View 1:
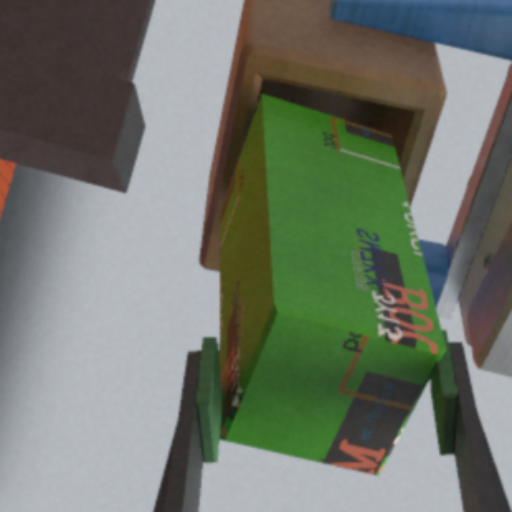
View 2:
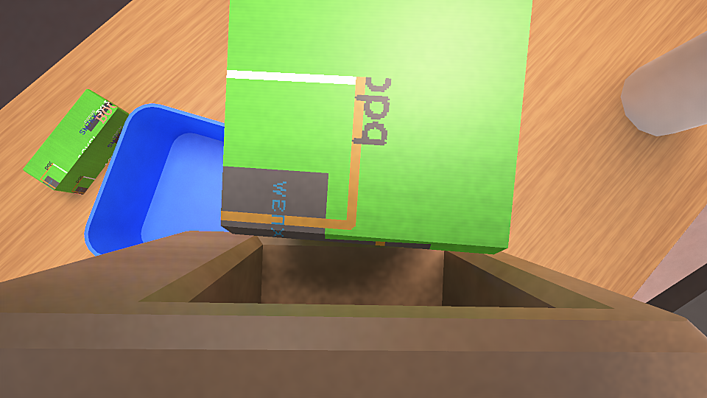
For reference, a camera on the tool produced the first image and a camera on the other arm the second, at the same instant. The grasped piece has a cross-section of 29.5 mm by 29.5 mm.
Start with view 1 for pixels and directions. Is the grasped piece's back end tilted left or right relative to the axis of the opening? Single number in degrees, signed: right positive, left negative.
3
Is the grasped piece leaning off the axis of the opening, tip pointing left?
Yes
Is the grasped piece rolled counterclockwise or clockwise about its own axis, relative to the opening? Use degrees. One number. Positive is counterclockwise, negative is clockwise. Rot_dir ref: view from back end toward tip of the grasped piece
-7
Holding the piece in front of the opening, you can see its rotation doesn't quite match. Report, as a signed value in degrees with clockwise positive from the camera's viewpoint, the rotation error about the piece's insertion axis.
+7 degrees
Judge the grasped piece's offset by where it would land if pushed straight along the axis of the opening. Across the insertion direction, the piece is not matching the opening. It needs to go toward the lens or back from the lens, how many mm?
Back from the lens, 1 mm.
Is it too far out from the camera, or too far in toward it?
Too far in toward the camera, 1 mm.
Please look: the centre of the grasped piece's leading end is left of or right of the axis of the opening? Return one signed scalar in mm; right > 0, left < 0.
-4
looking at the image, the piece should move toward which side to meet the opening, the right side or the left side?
the right side
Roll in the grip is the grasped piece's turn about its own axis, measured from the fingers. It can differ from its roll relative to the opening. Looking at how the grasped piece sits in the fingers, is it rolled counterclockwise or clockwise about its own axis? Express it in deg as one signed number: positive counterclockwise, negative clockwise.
-22
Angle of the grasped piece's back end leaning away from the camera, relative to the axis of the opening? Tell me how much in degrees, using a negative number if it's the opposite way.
-1
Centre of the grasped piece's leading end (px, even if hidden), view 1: [304, 171]
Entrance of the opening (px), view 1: [321, 167]
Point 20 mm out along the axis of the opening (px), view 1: [323, 213]
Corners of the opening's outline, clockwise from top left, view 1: [262, 81], [416, 114], [375, 244], [232, 217]
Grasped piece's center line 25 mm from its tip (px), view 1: [310, 229]
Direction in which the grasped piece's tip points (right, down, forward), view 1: [-0.06, -0.61, 0.79]
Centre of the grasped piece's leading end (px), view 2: [363, 225]
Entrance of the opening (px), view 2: [364, 256]
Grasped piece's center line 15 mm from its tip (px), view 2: [371, 122]
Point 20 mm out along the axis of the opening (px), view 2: [370, 107]
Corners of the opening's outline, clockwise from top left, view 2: [171, 294], [263, 235], [444, 240], [581, 301]
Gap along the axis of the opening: 4 mm
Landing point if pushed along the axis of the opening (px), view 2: [362, 251]
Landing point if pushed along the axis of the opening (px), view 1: [304, 163]
